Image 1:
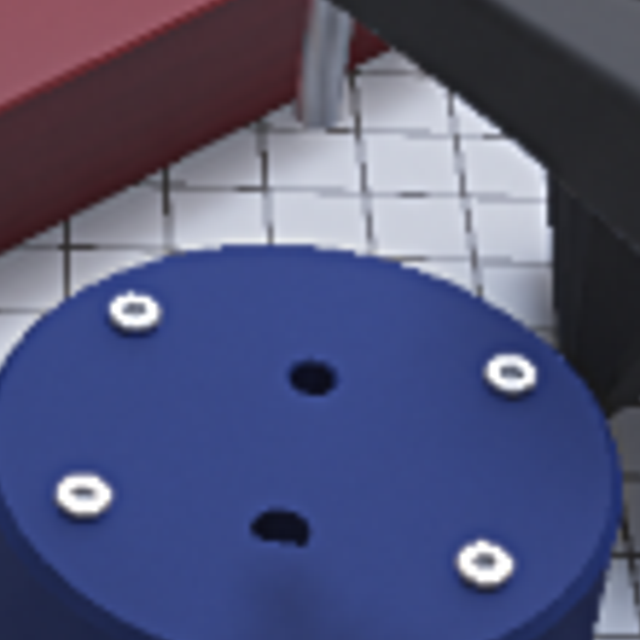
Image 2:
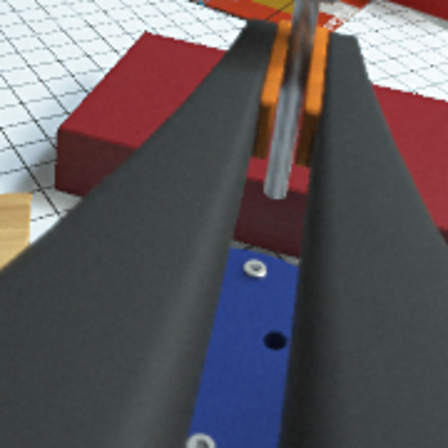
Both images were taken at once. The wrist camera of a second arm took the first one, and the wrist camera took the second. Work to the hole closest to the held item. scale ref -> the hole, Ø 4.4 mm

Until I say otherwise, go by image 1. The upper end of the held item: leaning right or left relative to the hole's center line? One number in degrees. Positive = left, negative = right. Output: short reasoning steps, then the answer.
Bottom at (316, 116)
10 mm back along its center line: (328, 23)
If it were straight, that would be at (328, 23)
The difference has a component of 0.1 px right
At about 11.76 px/mm, that's 0.1 / 11.76 = 0.0 mm
Its upper end leans asin(0.0 / 10) = 0° that way
Answer: 0

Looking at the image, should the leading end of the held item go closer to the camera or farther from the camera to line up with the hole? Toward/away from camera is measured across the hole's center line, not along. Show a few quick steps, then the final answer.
Image 1: bottom at (316, 116), hole at (312, 377)
Image 2: bottom at (275, 192), hole at (274, 339)
Let g be the gap along the axis, d the offset away from image 1's camera, and s the offset to the right in image 1
s ≈ -2.6 mm
In image 1 it looks 22.5 mm out along the axis: 0.75 g + 0.67 d = 22.5
In image 2 it looks -4.6 mm across the axis (right is positive): 0.81 d + 0.59 s = -4.6
Solving: g = 33.4 mm, d = -3.8 mm
Answer: farther

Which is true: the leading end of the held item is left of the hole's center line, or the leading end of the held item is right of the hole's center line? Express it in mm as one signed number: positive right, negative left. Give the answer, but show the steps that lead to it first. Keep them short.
Bottom at (316, 116), hole at (312, 377)
Gap along the axis ≈ 33.6 mm
Pushed straight in, it lands at (281, 400)
Its miss has a component of 28.1 px left
Scale that way ≈ 10.64 px/mm
Offset = 28.1 / 10.64 = 2.6 mm
Answer: -2.6
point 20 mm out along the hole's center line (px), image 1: (334, 213)
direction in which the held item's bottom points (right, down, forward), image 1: [-0.06, 0.76, 0.65]
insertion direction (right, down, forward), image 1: [-0.06, 0.76, 0.65]
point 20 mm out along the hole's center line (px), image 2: (289, 258)
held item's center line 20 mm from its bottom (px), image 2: (291, 94)
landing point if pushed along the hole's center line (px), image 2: (250, 334)
